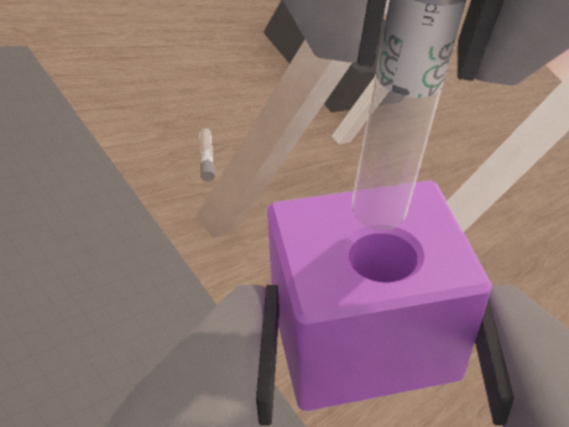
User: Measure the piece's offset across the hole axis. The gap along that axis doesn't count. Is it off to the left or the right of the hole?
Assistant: left

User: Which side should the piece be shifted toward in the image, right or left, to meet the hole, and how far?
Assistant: Right, 1.7 mm

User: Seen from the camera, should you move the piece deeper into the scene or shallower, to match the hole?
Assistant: Shallower

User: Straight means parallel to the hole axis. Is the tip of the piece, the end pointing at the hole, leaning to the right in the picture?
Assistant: No

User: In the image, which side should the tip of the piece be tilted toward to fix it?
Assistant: Right
